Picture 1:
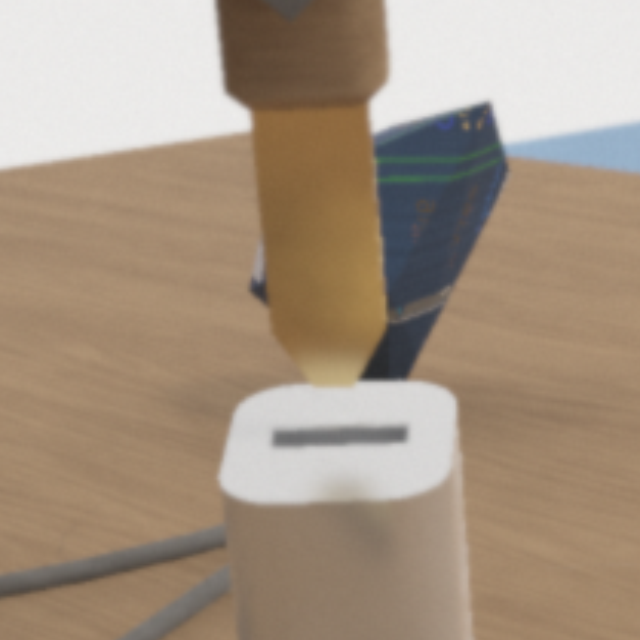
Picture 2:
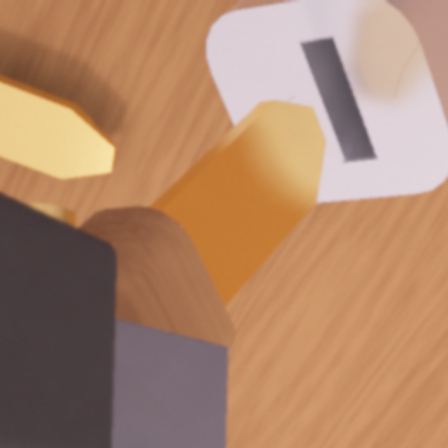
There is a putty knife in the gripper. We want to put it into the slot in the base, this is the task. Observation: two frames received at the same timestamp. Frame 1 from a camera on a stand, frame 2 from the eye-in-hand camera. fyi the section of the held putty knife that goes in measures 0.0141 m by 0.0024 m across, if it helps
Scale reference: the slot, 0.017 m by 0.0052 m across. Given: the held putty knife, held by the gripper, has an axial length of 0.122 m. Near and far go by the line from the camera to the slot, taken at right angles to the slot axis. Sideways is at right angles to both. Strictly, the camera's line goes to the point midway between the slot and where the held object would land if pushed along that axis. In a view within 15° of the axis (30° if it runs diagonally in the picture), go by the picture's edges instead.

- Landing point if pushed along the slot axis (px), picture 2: [337, 102]
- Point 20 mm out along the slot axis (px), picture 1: [325, 287]
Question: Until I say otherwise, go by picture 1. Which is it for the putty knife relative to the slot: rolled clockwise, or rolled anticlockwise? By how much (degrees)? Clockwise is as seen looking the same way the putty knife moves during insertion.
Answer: 0°
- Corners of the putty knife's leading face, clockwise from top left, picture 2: [305, 107], [313, 106], [326, 141], [319, 142]
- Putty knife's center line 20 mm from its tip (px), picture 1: [321, 235]
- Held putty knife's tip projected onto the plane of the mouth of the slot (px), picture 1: [338, 435]
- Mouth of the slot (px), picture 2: [337, 102]
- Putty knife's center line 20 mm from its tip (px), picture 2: [245, 198]
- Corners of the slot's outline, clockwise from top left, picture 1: [273, 428], [407, 423], [405, 441], [269, 446]
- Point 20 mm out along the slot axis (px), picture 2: [271, 171]
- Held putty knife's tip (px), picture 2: [316, 124]
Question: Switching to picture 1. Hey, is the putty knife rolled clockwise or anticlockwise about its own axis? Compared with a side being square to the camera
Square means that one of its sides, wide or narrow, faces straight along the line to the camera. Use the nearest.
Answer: Clockwise
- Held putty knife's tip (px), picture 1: [334, 385]
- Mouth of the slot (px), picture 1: [338, 435]
